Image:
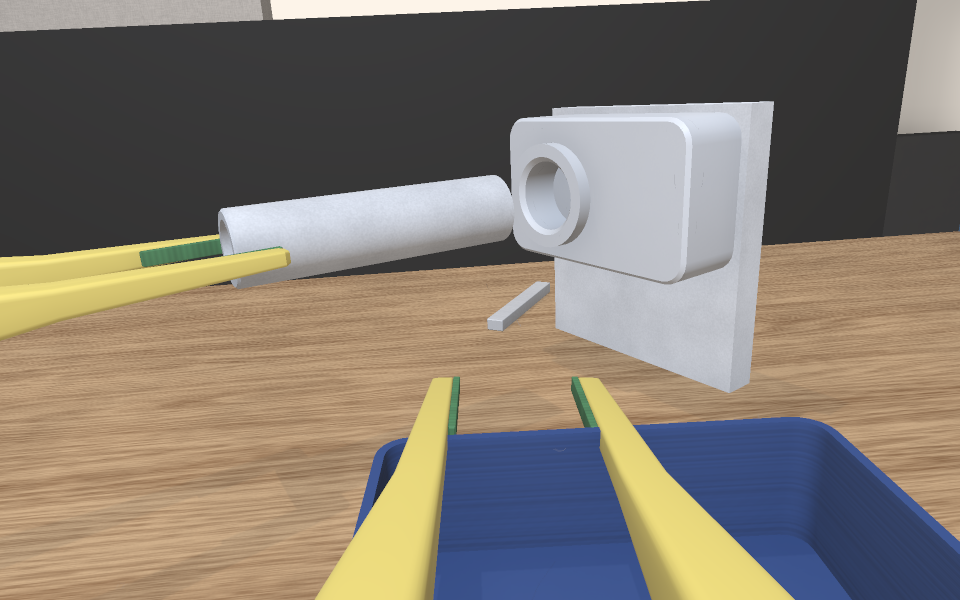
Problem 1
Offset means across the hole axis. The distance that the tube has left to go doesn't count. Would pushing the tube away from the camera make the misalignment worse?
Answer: No

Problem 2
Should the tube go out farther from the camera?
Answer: Yes

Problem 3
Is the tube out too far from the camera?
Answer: No

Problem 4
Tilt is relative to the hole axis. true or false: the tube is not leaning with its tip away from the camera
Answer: true

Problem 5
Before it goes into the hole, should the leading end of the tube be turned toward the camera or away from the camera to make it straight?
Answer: away

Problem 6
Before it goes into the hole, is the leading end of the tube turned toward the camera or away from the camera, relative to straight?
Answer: toward

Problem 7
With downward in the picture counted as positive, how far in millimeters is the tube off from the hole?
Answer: +1.3 mm
